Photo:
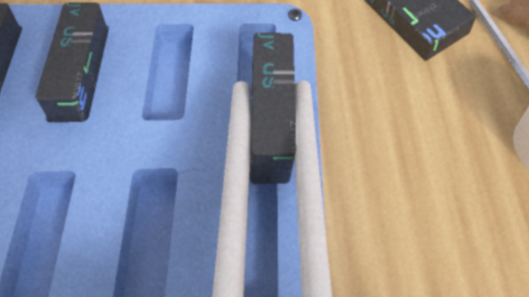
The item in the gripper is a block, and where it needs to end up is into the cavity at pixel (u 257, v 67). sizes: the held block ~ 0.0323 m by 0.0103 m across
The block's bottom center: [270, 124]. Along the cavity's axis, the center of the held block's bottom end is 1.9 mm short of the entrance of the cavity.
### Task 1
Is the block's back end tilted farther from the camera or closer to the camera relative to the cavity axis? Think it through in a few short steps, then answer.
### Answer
Bottom at [270, 124]
20 mm back along its center line: [273, 90]
If it were straight, that would be at [270, 83]
The difference has a component of 7.1 px closer to the camera
At about 3.52 px/mm, that's 7.1 / 3.52 = 2.0 mm
Its back end leans asin(2.0 / 20) = 6° that way, so its bottom points farther from the camera
Answer: closer
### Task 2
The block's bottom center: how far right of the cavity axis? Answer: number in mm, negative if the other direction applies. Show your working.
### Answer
Bottom at [270, 124], cavity at [257, 67]
Gap along the axis ≈ 1.9 mm
Pushed straight in, it lands at [270, 127]
Its miss has a component of 11.8 px right
Scale that way ≈ 3.58 px/mm
Offset = 11.8 / 3.58 = 3.3 mm
Answer: +3.3
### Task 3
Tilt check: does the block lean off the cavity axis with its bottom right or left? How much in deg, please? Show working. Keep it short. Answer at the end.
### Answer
Bottom at [270, 124]
20 mm back along its center line: [273, 90]
If it were straight, that would be at [270, 83]
The difference has a component of 3.4 px right
At about 4.16 px/mm, that's 3.4 / 4.16 = 0.8 mm
Its back end leans asin(0.8 / 20) = 2° that way, so its bottom points left
Answer: left, 2 degrees
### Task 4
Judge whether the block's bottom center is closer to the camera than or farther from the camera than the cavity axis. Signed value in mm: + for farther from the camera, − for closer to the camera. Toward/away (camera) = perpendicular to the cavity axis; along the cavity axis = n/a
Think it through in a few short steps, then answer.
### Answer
Bottom at [270, 124], cavity at [257, 67]
Gap along the axis ≈ 1.9 mm
Pushed straight in, it lands at [270, 127]
Its miss has a component of 60.3 px closer to the camera
Scale that way ≈ 3.06 px/mm
Offset = 60.3 / 3.06 = 19.7 mm
Answer: -19.7
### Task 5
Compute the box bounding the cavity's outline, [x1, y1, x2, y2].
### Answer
[235, 23, 277, 118]
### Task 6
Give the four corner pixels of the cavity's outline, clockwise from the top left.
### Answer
[239, 23], [276, 23], [277, 118], [235, 118]
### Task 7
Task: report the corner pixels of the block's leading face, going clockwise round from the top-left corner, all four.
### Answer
[252, 70], [288, 71], [290, 183], [249, 184]
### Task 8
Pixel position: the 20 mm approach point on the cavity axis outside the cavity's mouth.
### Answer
[255, 25]
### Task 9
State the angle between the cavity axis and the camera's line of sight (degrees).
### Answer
35 degrees
